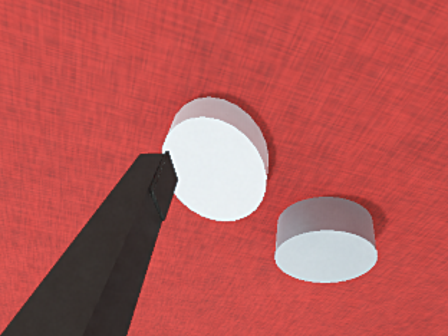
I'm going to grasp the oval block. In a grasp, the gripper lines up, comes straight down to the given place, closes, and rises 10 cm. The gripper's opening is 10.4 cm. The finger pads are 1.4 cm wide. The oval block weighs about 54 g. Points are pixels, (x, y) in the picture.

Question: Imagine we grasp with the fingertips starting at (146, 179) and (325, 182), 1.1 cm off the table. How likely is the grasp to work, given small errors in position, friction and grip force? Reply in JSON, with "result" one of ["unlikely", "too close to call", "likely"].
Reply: {"result": "likely"}
